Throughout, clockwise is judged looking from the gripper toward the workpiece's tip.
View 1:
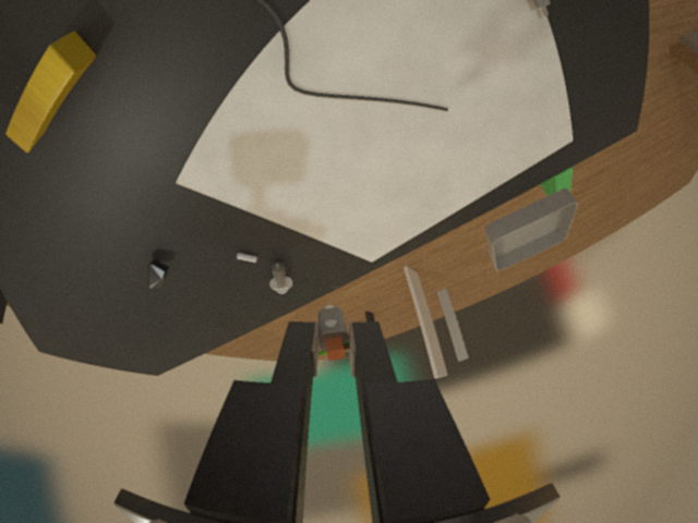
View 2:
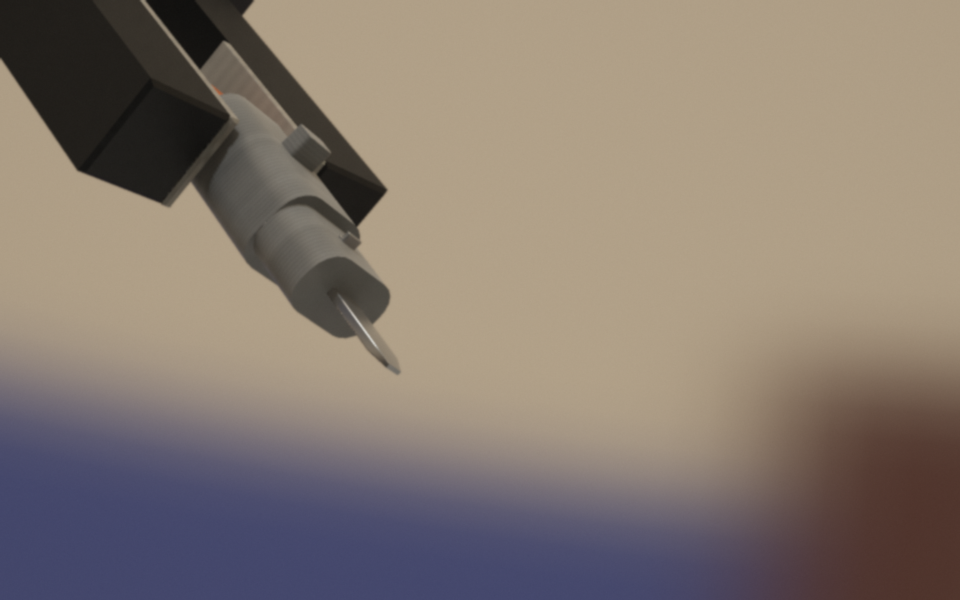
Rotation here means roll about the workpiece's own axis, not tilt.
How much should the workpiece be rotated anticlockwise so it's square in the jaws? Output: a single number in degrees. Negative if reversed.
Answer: -9
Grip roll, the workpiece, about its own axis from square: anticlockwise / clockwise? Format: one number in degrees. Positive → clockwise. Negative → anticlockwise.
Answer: -9
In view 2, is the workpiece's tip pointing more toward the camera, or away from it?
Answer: toward
